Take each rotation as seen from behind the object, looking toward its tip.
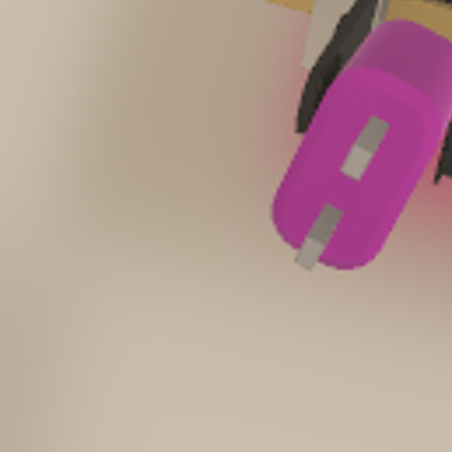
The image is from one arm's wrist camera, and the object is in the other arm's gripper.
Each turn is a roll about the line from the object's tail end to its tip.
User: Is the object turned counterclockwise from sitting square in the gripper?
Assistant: yes

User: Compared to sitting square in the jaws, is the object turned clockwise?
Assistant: no

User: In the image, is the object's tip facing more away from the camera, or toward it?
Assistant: toward
